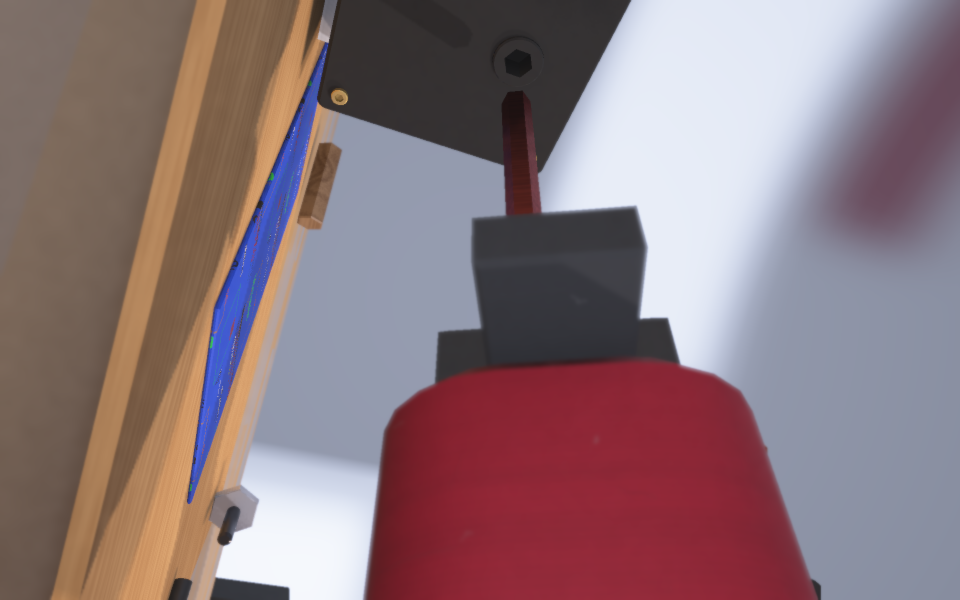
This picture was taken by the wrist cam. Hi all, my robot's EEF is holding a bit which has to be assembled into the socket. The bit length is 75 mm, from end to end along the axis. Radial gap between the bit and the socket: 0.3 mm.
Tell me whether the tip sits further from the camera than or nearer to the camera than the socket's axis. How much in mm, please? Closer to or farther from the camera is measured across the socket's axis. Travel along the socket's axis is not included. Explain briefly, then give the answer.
Tip at (515, 102), socket at (518, 63)
Gap along the axis ≈ 13.9 mm
Pushed straight in, it lands at (513, 73)
Its miss has a component of 9.9 px further from the camera
Scale that way ≈ 3.84 px/mm
Offset = 9.9 / 3.84 = 2.6 mm
So: further, 2.6 mm
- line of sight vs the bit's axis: 29°
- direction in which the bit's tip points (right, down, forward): [0.00, -0.71, 0.70]
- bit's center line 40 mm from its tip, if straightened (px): (523, 207)
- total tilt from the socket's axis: 0°
